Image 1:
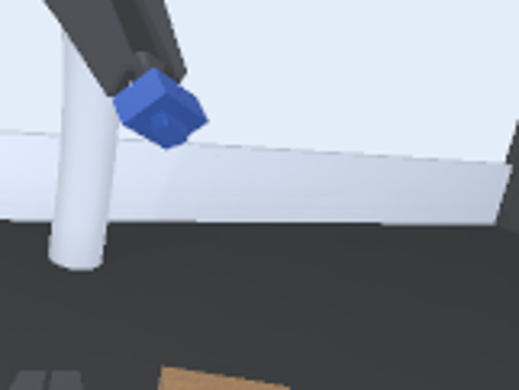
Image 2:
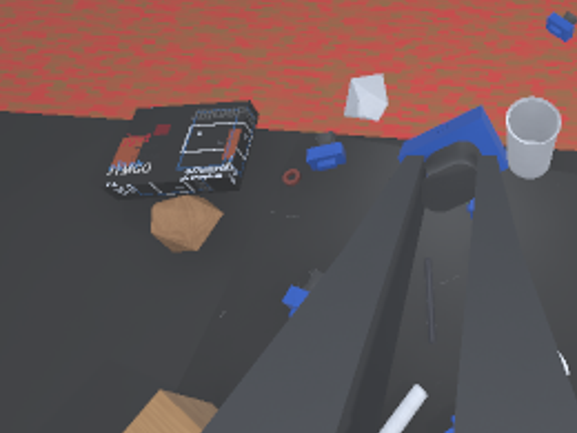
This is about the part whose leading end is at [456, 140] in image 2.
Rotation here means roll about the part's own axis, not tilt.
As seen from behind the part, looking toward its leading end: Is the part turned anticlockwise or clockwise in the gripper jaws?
Anticlockwise
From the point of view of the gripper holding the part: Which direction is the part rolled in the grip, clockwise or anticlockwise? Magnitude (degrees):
Anticlockwise, 26.3 degrees
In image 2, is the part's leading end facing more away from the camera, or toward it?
Away
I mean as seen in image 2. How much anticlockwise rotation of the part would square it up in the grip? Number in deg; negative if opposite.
-26.3
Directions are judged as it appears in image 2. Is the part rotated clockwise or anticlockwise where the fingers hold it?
Anticlockwise
